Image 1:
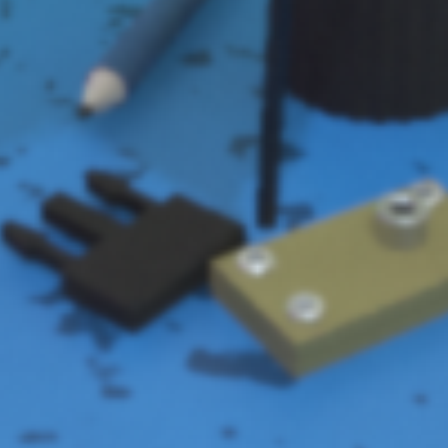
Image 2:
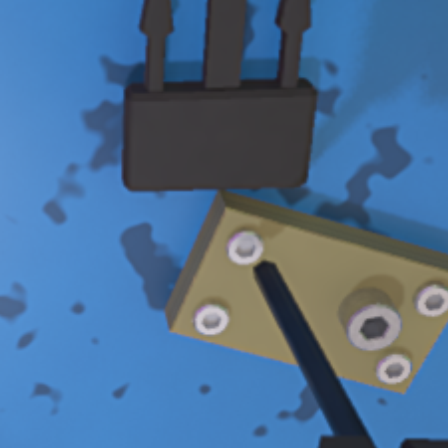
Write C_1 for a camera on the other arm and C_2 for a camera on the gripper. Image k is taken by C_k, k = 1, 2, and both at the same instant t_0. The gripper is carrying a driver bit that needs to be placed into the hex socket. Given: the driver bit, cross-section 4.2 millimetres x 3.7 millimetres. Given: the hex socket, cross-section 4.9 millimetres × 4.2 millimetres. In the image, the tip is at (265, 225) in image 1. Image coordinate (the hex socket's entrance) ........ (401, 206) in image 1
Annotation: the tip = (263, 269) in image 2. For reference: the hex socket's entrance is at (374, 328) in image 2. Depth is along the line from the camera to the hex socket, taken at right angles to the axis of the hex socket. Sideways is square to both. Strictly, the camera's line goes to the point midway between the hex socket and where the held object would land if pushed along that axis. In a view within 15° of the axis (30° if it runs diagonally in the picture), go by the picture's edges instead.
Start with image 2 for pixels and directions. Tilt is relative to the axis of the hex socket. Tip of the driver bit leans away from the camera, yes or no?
No
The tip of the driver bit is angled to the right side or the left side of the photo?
It is angled to the left side.
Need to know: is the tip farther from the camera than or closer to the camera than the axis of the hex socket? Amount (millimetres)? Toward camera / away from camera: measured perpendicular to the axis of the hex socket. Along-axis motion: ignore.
closer, 21 mm
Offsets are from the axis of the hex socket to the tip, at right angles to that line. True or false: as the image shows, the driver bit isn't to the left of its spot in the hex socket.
False
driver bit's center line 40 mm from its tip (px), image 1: (279, 9)
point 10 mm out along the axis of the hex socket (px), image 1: (403, 157)
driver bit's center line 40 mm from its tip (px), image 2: (342, 417)
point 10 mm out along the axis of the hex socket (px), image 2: (392, 361)
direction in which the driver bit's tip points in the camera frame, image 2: [-0.05, -0.53, 0.85]
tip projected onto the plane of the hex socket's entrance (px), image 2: (261, 264)
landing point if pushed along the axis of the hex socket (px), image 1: (265, 233)
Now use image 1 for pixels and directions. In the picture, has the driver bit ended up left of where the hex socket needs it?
Yes
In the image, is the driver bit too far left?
Yes
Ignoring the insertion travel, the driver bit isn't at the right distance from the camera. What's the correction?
Move it farther from the camera.
